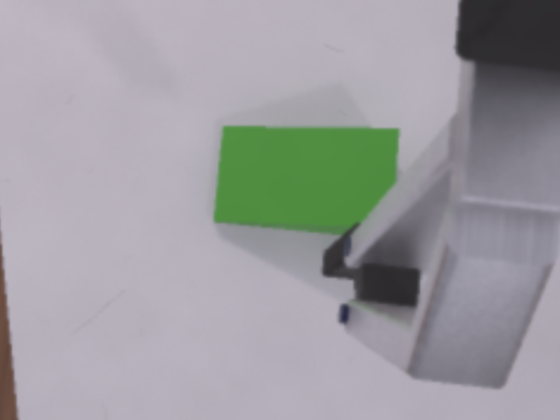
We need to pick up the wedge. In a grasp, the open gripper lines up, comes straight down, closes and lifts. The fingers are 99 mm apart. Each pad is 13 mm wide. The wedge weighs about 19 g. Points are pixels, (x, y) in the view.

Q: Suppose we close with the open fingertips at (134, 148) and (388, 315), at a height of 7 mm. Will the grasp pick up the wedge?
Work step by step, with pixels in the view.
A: Way in: clear.
The fingers overlap it by 3 mm from their tips.
They meet a corner or a slope.
That's too steep for friction to hold.
Answer: No
